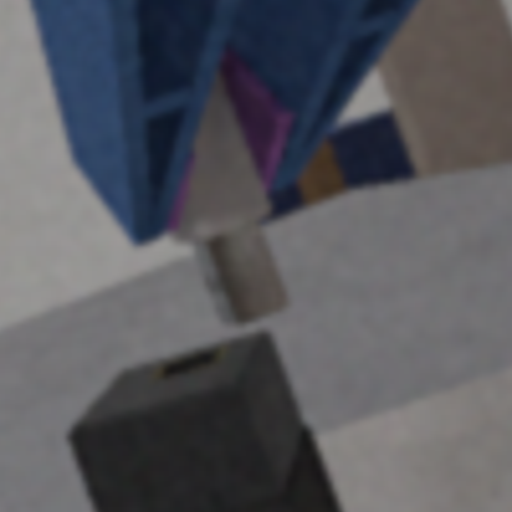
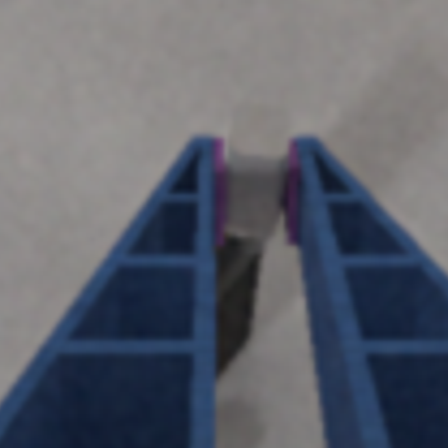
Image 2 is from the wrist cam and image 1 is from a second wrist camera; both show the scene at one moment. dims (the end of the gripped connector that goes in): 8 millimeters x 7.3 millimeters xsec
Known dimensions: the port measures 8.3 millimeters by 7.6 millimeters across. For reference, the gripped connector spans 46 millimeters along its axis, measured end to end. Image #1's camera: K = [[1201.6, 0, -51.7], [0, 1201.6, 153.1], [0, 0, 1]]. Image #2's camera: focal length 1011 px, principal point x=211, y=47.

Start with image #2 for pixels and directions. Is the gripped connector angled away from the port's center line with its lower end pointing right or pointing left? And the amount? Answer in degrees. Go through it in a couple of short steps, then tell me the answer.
Lower end at x=249, y=236
30 mm back along its center line: x=256, y=171
If it were straight, that would be at x=256, y=171
The difference has a component of 0.2 px left
At about 5.11 px/mm, that's 0.2 / 5.11 = 0.0 mm
Its top leans asin(0.0 / 30) = 0° that way
Answer: 0°
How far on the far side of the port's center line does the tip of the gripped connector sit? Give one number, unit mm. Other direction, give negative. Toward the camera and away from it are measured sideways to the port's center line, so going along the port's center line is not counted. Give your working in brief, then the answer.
Image #2: lower end at x=249, y=236, port at x=202, y=233
Image #1: lower end at x=254, y=316, port at x=188, y=364
Let g be the gap along the axis, d the offset away from image #2's camera, and s the offset to the right in image #2
s ≈ 10.3 mm
In image #2 it looks -0.6 mm out along the axis: 0.42 g + 0.91 d - 0.05 s = -0.6
In image #1 it looks 3.1 mm out along the axis: 0.98 g + 0.17 d + 0.06 s = 3.1
Solving: g = 2.8 mm, d = -1.4 mm
Answer: -1.4
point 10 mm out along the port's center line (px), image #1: x=161, y=291
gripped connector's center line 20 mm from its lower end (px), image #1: x=200, y=172
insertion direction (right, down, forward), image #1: [0.34, 0.94, -0.04]
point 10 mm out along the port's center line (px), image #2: x=203, y=213
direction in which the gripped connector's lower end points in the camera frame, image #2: [-0.02, 0.58, 0.82]
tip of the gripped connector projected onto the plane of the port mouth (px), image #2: x=248, y=242
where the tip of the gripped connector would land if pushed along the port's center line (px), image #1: x=261, y=336
